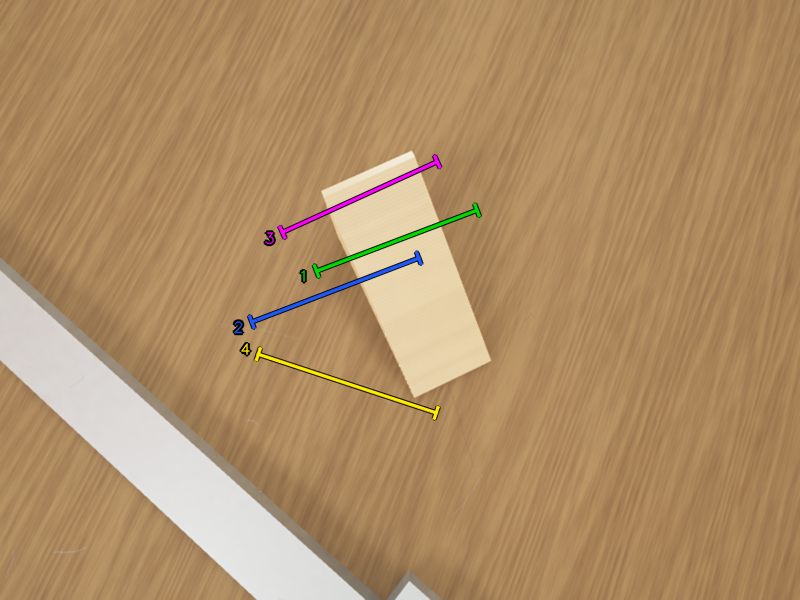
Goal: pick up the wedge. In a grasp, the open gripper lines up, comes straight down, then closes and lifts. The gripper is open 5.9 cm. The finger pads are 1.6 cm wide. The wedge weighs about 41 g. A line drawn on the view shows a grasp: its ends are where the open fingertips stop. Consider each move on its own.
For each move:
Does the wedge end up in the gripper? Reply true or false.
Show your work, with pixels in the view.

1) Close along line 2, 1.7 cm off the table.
Open fingertips: (251, 322) and (418, 258)
Way in: a finger hits the wedge at (414, 220).
Answer: false

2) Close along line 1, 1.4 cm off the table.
Open fingertips: (316, 271) and (477, 210)
Way in: clear.
The fingers overlap it by 2.6 cm from their tips.
Width at the pads: 2.9 cm
Once gripped, the pads press on it head-on.
Weight: about 41 g
Center of mass: (400, 263), 0.9 cm horizontally from the middle of where it's gripped
The pads can hold that.
Answer: true

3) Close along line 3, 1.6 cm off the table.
Open fingertips: (282, 232) and (437, 161)
Way in: clear.
The fingers overlap it by 2.7 cm from their tips.
Width at the pads: 2.9 cm
Once gripped, the pads press on it head-on.
Weight: about 41 g
Center of mass: (400, 263), 2.3 cm horizontally from the middle of where it's gripped
The pads can hold that.
Answer: true
